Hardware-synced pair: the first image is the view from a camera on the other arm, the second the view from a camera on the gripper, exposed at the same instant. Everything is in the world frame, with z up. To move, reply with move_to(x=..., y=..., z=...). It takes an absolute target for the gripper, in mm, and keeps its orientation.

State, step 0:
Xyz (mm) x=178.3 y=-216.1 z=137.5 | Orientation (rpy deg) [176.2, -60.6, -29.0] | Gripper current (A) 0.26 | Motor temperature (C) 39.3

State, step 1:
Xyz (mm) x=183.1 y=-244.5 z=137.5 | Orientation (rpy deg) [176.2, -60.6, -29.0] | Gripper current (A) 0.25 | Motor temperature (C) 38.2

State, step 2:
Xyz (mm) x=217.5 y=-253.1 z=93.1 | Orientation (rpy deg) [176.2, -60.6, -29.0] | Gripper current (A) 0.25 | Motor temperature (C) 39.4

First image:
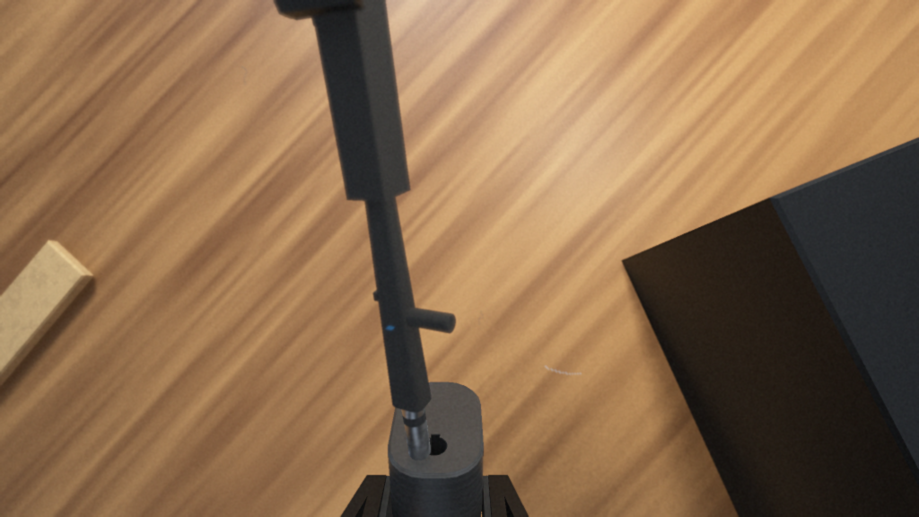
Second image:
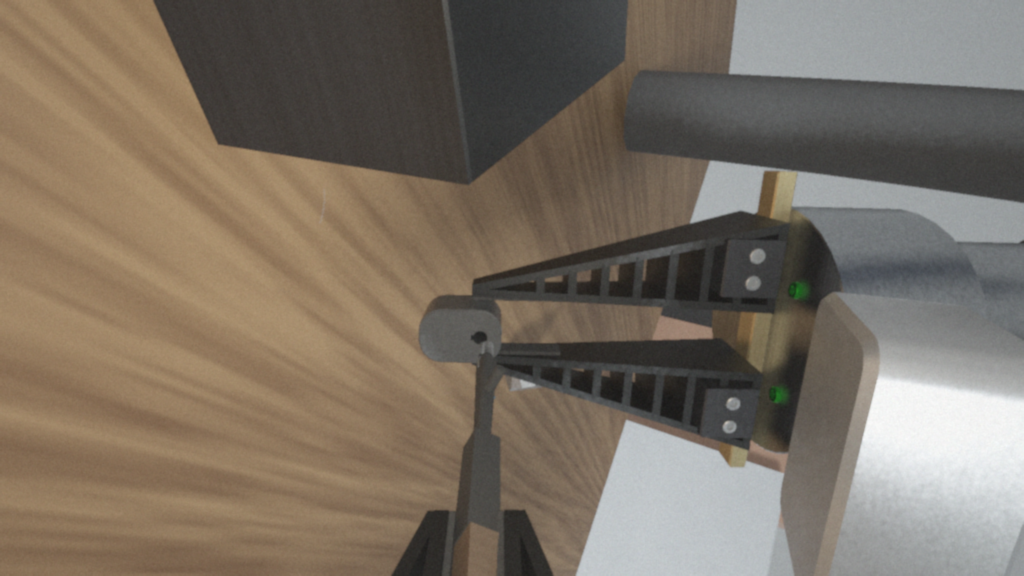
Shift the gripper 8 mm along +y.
move_to(x=217.5, y=-245.1, z=93.1)

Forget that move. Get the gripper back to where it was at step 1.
move_to(x=183.1, y=-244.5, z=137.5)

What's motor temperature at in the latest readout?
39.4 C
